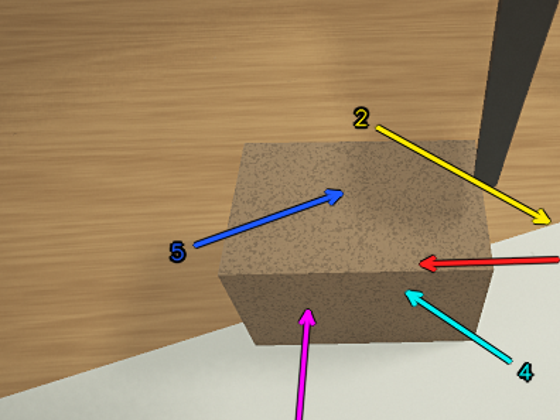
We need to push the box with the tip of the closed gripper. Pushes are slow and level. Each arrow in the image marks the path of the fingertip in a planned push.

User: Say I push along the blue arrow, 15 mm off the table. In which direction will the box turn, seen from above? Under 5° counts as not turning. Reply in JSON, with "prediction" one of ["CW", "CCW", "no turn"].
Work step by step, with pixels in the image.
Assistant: The push goes from (195, 245) to (339, 193).
In the image, it goes mostly right.
The center of mass is at (362, 245). Projected to the push's height, it's at (364, 262).
The push's line passes above the center of mass.
Pushing right, above the center of mass, turns it clockwise.
Answer: {"prediction": "CW"}
